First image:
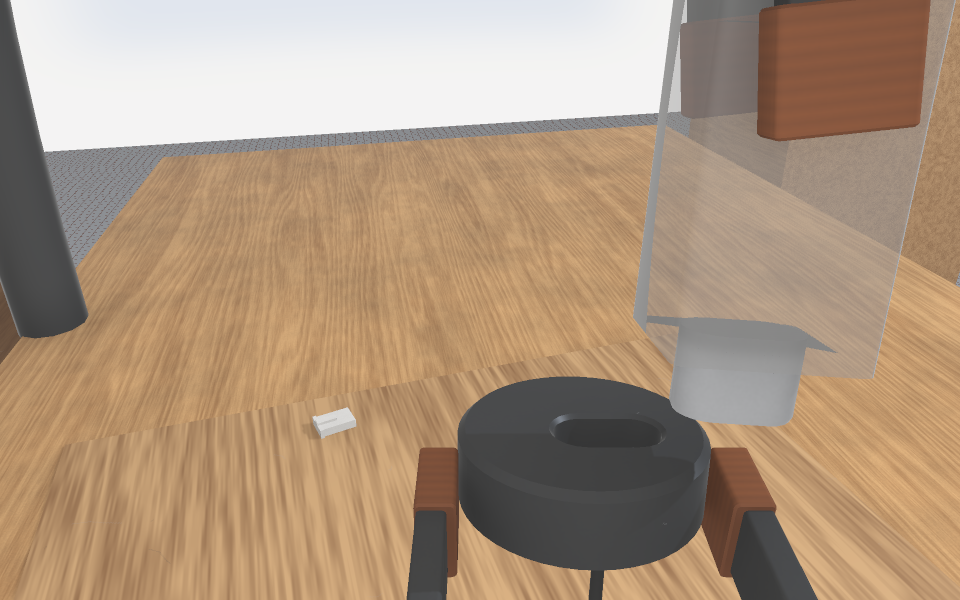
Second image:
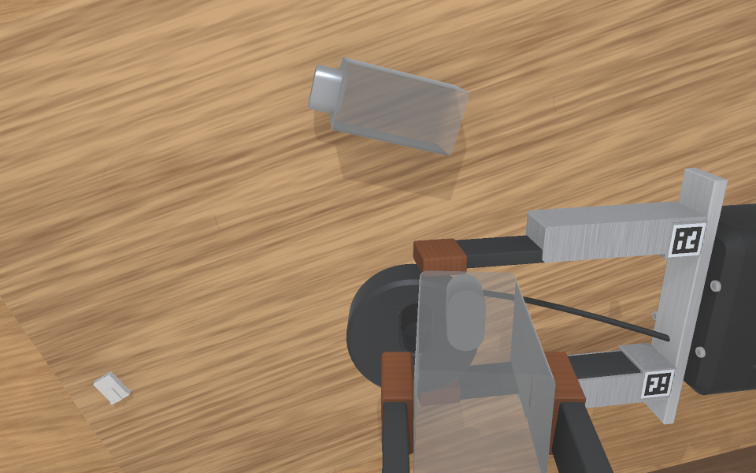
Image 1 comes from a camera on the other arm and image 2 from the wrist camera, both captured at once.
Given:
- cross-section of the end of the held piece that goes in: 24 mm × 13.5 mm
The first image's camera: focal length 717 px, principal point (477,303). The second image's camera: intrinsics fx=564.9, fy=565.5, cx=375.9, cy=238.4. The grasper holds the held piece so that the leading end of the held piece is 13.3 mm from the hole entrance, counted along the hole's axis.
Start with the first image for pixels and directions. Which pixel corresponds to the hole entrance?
(607,429)
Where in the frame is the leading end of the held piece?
(729,411)
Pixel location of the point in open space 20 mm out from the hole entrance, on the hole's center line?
(612,347)
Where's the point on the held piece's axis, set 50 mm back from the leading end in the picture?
(772,155)
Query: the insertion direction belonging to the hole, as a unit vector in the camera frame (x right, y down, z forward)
[0.00, 0.95, 0.32]
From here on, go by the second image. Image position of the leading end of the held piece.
(463,301)
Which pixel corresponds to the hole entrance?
(417,330)
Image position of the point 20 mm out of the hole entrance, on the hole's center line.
(420,356)
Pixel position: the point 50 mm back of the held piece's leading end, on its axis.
(472,369)
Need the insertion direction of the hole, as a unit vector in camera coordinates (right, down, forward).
[0.02, -0.37, 0.93]
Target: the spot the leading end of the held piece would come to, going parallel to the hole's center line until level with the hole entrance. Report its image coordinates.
(459,286)
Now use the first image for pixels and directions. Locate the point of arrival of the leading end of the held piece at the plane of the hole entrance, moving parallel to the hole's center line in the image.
(722,469)
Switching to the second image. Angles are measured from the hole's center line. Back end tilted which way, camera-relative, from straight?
Toward the camera.
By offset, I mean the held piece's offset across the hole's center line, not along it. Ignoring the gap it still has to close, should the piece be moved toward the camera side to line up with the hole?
No
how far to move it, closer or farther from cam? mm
farther, 17.3 mm
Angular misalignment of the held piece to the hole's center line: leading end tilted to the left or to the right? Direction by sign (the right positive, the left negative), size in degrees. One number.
3
